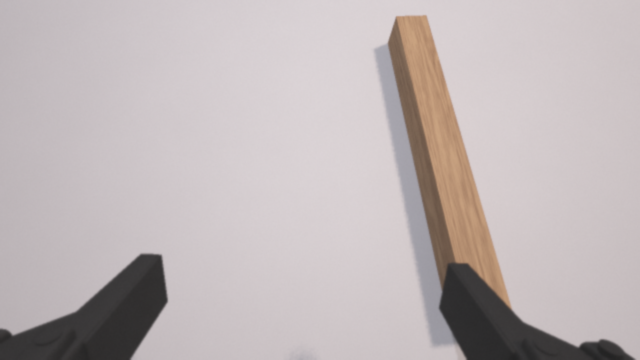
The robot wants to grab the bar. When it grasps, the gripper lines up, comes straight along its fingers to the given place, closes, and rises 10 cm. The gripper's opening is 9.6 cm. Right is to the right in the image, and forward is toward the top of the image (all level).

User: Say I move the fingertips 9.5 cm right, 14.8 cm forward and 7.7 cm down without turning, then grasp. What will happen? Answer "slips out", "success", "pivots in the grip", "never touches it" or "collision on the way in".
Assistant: success
